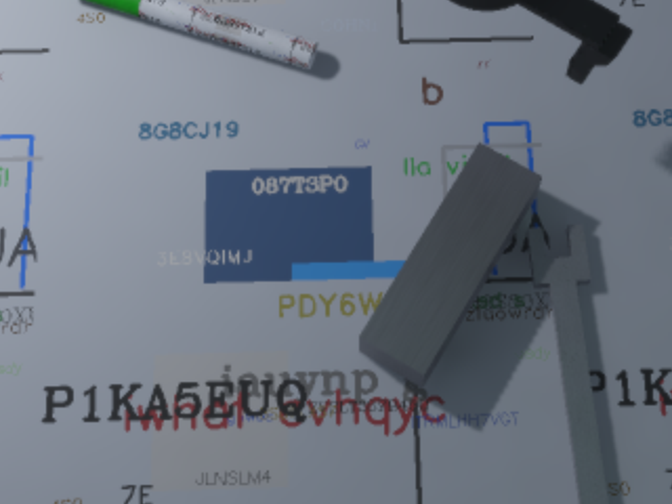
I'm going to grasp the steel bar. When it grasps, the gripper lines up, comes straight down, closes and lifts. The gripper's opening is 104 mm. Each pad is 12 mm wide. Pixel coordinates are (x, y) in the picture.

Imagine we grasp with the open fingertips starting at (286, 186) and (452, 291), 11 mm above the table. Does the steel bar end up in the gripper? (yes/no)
no
